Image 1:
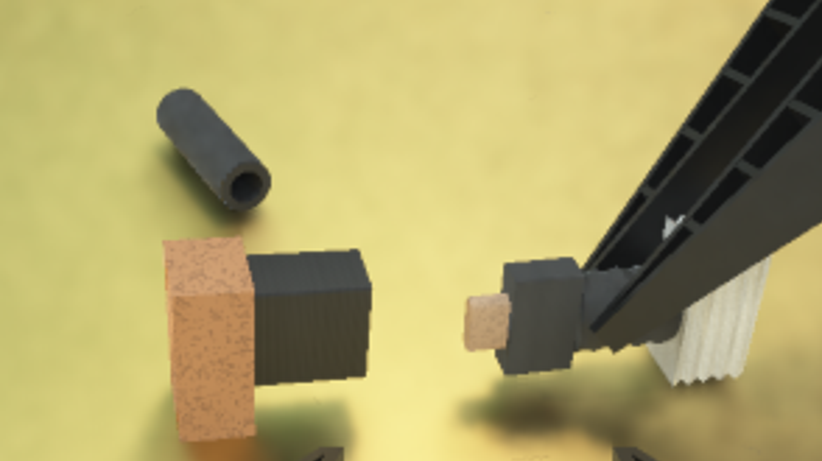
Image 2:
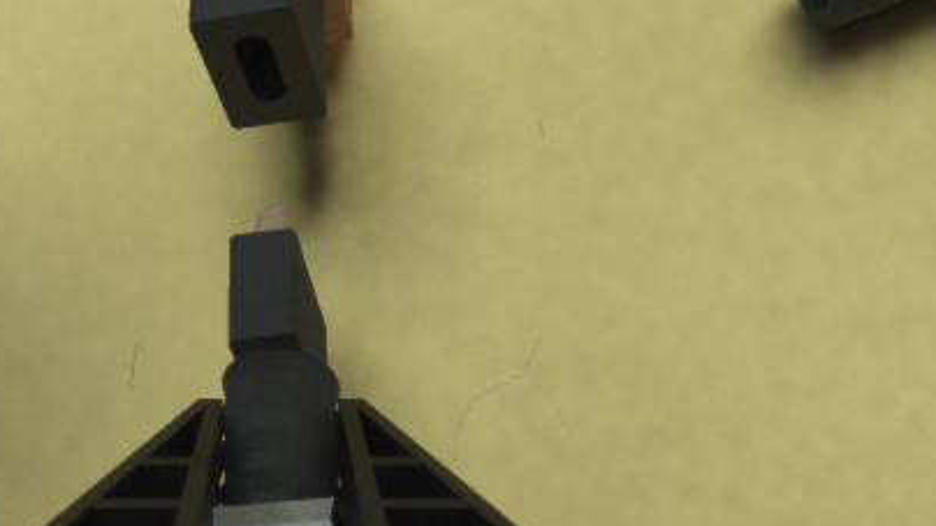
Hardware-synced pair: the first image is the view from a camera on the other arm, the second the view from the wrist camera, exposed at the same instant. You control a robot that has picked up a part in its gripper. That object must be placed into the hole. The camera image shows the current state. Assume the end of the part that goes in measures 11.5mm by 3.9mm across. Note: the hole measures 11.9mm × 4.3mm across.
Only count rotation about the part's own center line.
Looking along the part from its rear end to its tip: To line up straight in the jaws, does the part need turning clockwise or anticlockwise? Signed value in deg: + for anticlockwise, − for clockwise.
-11.3
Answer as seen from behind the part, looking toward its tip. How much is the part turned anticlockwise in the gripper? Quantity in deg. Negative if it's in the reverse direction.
11.3
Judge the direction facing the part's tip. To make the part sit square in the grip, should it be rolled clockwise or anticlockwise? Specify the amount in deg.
11.3° anticlockwise
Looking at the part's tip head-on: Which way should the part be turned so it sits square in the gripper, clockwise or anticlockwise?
anticlockwise
